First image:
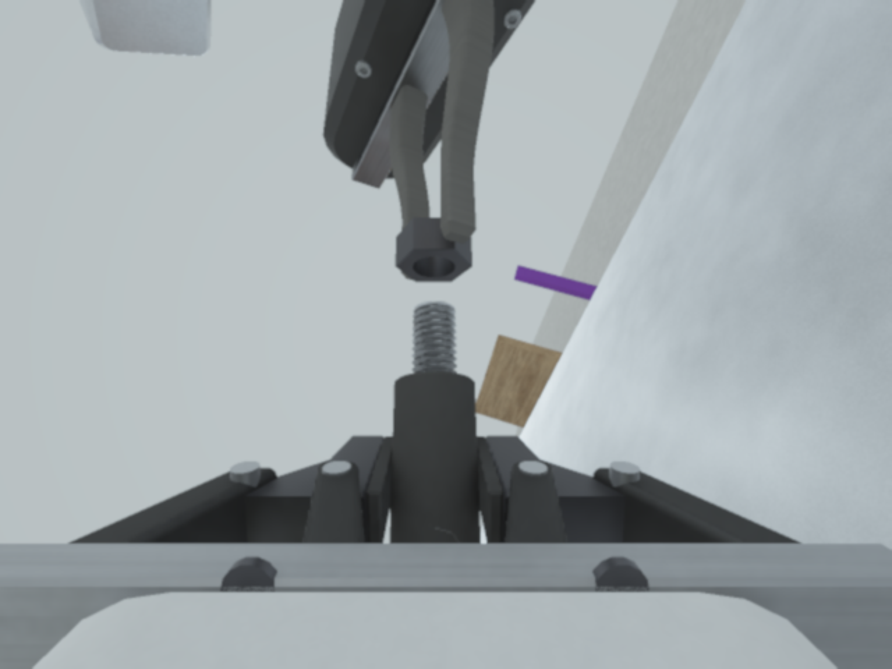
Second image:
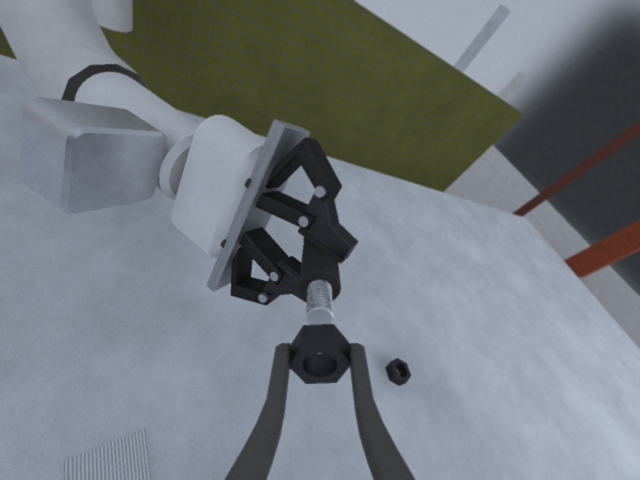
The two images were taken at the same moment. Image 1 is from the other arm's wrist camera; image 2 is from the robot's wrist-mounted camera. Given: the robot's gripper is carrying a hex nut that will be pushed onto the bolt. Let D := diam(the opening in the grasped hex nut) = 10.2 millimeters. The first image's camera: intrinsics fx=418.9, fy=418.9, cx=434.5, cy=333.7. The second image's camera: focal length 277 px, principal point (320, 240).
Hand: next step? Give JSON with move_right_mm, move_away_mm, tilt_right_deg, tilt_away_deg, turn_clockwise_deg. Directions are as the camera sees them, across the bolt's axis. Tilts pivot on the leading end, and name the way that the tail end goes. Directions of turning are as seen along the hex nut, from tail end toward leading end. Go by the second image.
{"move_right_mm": -0.1, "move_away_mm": 0.0, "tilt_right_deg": 0, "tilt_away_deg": 0, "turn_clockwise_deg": 0}
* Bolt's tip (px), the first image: (434, 308)
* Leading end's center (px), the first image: (433, 267)
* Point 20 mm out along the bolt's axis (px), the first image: (433, 234)
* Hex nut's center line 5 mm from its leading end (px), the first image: (433, 249)
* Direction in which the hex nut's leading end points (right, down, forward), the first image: [0.01, 0.94, -0.34]
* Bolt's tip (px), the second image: (319, 318)
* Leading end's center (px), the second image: (319, 342)
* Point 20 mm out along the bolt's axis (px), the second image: (319, 367)
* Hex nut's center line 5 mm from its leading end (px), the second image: (319, 355)
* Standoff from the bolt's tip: 10.7 mm
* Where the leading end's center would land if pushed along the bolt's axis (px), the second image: (319, 318)
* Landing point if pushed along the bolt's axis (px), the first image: (434, 309)
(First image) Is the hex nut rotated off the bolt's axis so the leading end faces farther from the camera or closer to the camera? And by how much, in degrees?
0°
